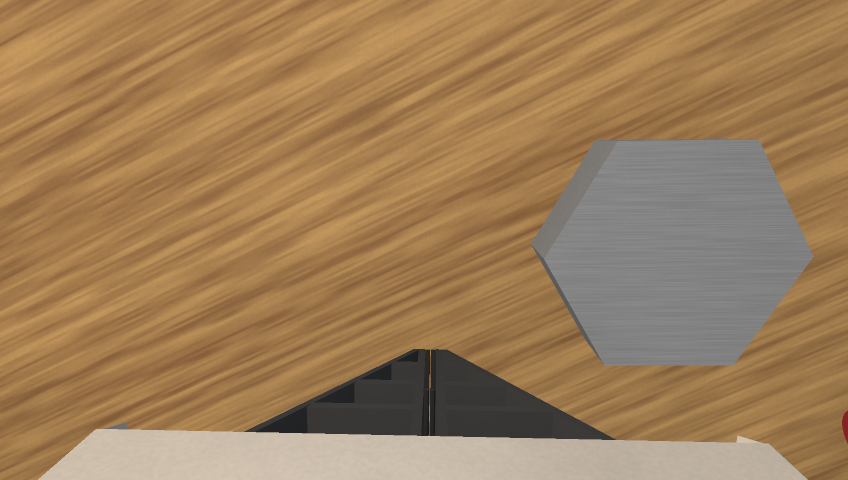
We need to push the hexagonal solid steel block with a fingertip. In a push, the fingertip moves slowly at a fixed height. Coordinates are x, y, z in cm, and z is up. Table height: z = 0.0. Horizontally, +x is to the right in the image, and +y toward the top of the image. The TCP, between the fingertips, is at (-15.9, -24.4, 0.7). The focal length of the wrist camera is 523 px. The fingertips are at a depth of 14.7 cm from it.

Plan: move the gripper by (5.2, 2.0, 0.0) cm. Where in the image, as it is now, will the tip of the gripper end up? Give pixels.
(621, 305)

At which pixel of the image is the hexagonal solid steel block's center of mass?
(662, 249)

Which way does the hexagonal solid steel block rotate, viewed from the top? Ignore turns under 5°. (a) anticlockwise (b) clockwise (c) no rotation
a

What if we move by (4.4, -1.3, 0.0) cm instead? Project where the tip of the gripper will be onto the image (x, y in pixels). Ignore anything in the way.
(582, 417)

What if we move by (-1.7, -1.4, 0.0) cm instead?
(372, 418)
